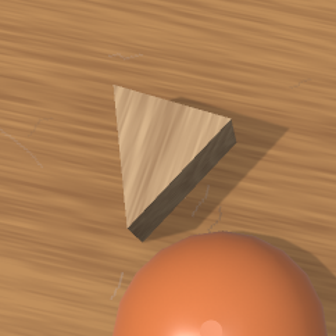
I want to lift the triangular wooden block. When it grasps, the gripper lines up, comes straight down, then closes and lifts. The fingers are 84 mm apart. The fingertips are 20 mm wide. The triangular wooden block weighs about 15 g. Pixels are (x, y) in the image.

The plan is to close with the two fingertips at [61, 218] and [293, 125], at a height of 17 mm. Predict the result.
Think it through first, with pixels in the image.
Way in: clear.
The fingers overlap it by 11 mm from their tips.
Width at the pads: 42 mm
Once gripped, the pads press on it about 5° from head-on.
Weight: about 15 g
Center of mass: [163, 154], 8 mm horizontally from the middle of where it's gripped
The pads can hold that.
Answer: It's held firmly, and lifts cleanly.
